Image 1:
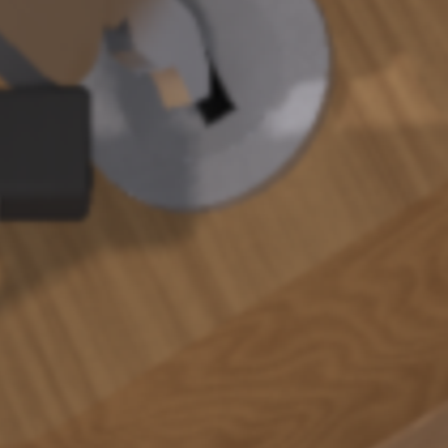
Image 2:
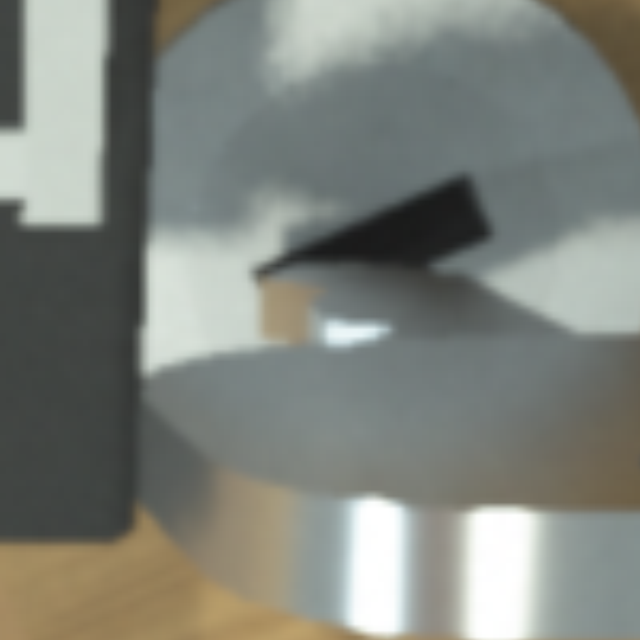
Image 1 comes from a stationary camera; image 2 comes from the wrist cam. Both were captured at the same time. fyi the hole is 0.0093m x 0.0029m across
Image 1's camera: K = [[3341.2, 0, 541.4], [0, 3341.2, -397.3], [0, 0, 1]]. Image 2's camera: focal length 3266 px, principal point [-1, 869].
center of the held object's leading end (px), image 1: [195, 83]
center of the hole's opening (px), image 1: [198, 73]
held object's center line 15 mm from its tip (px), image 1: [117, 4]
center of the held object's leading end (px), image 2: [327, 294]
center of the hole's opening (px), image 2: [372, 253]
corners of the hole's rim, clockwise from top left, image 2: [249, 269], [468, 170], [495, 237], [277, 334]
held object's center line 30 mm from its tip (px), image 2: [575, 443]
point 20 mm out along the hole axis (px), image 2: [433, 378]
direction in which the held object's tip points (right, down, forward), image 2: [-0.16, -0.32, 0.94]
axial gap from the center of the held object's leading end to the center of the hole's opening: 3.2 mm
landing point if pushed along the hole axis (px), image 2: [320, 275]
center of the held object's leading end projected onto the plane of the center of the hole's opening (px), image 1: [209, 95]

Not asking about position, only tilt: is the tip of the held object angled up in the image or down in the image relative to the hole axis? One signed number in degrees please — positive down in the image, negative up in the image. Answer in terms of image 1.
+9

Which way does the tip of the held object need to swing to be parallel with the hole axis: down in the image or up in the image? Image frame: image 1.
up

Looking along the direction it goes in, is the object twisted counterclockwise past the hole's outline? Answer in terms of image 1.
No.

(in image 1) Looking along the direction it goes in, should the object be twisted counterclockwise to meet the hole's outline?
Yes.

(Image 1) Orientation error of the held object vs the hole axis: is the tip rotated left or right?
right

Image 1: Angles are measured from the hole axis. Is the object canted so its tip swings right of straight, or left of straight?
Right

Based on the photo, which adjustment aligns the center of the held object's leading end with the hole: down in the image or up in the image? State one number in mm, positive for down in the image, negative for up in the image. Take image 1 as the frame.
-2.0

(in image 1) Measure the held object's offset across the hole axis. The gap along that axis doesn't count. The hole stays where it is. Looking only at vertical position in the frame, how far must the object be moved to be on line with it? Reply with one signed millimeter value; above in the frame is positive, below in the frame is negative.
+2.0 mm

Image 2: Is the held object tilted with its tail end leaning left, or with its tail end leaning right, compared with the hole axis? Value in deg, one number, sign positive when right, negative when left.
+9
